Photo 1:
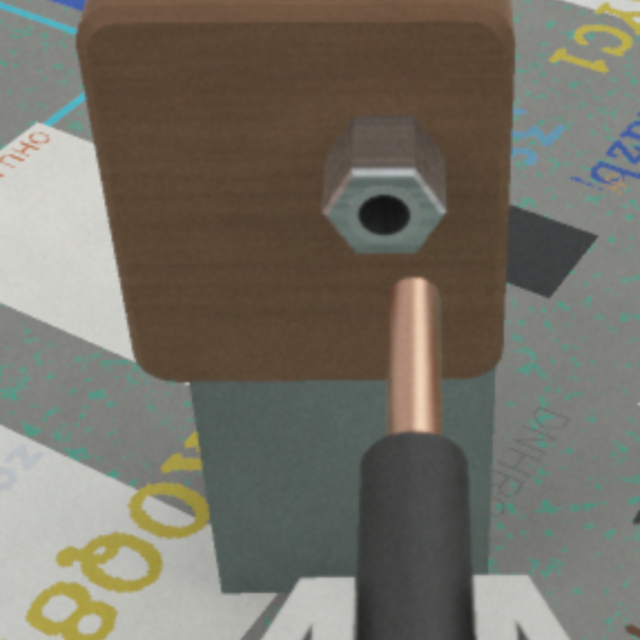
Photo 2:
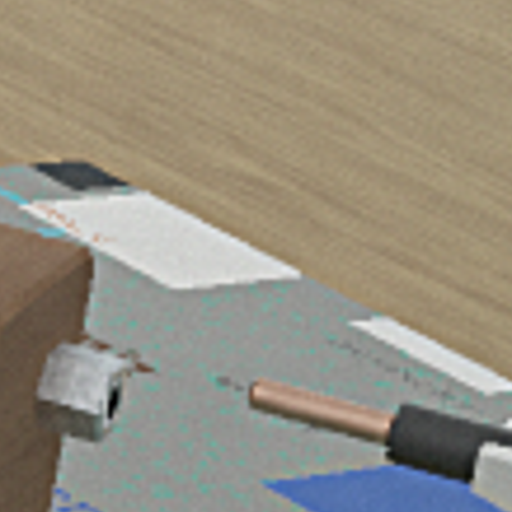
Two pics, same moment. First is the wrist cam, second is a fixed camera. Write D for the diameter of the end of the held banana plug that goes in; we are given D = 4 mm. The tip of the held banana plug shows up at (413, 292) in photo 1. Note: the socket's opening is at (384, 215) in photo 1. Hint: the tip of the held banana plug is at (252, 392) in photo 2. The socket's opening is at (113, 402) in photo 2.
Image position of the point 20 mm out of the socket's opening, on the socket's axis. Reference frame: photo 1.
(381, 378)
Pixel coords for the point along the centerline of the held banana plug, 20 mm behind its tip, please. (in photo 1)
(414, 490)
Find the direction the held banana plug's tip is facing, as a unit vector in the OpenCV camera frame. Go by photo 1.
[-0.03, -0.68, 0.73]
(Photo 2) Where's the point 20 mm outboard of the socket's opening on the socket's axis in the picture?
(272, 446)
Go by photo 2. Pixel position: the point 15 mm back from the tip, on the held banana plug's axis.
(372, 425)
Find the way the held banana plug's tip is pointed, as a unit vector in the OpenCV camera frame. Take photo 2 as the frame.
[-0.94, -0.28, 0.21]
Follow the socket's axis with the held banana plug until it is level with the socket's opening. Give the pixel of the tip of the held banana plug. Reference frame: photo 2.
(127, 357)
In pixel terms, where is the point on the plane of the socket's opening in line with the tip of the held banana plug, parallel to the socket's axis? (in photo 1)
(413, 168)
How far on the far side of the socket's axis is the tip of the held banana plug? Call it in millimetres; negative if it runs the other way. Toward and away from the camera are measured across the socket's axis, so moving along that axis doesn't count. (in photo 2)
0.7
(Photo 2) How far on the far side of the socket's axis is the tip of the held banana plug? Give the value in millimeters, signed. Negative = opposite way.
0.7
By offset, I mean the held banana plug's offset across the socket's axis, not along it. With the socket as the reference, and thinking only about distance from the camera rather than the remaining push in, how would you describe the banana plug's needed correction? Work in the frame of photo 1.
Further from the camera
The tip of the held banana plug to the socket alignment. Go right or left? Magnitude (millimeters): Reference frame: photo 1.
2.4 mm left
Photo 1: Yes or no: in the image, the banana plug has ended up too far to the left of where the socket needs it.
No
